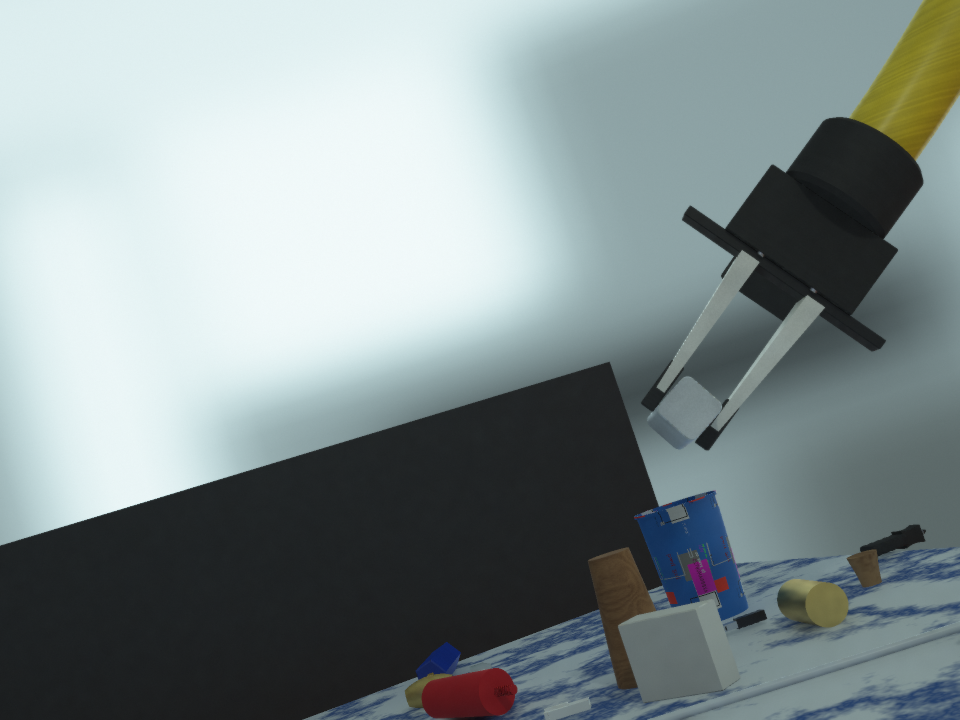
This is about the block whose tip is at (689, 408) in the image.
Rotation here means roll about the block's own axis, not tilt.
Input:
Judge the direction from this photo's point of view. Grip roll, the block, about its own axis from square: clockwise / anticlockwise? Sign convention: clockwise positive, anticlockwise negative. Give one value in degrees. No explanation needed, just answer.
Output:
6
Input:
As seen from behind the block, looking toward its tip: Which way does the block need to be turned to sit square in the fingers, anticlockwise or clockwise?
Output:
clockwise
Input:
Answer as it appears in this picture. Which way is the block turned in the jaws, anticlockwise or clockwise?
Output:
clockwise
